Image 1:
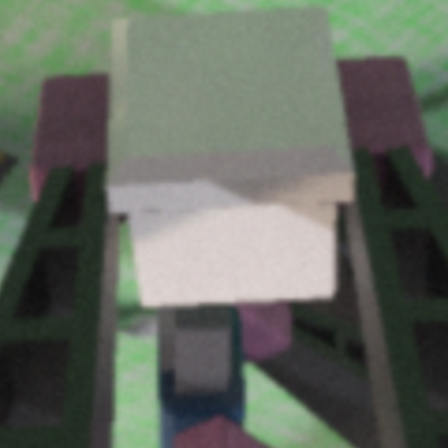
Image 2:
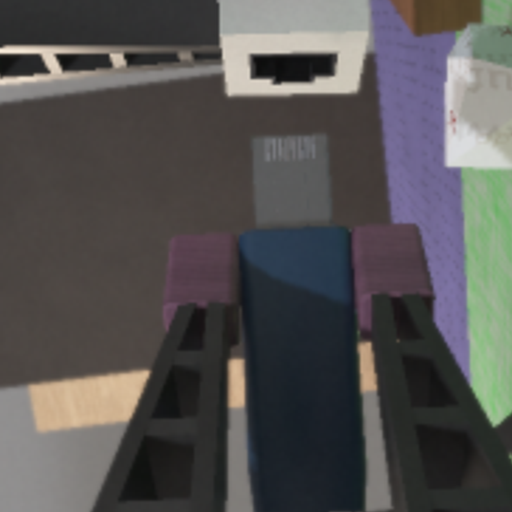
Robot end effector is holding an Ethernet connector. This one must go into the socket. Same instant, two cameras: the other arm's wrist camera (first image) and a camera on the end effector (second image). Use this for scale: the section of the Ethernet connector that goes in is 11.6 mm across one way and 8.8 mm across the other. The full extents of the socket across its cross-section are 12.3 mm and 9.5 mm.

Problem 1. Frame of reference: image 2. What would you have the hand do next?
Tilt the Ethernet connector's rear end 4 degrees toward the camera, pivoting on its tip. Shift the Ethernet connector 0.9 mm right and 4.2 mm toward the camera. Then guide it straight in.
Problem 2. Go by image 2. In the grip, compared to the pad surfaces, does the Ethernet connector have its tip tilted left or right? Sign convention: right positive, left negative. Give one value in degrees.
0
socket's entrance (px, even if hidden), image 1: [232, 224]
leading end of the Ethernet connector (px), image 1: [201, 287]
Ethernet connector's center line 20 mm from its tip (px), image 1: [200, 374]
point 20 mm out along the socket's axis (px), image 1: [238, 323]
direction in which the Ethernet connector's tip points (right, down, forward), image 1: [-0.02, -0.72, -0.69]
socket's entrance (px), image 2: [293, 65]
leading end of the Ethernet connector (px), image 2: [289, 141]
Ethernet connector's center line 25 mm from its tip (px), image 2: [297, 299]
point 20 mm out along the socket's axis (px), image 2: [296, 187]
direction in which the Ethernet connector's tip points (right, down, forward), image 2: [-0.04, -0.97, 0.22]
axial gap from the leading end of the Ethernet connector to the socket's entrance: 10.9 mm
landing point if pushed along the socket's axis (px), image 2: [287, 77]
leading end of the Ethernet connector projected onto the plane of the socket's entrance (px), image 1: [196, 231]
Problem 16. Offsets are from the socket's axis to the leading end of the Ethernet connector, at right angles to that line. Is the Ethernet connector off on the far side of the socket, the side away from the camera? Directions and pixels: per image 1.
No
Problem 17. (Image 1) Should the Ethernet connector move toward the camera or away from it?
away
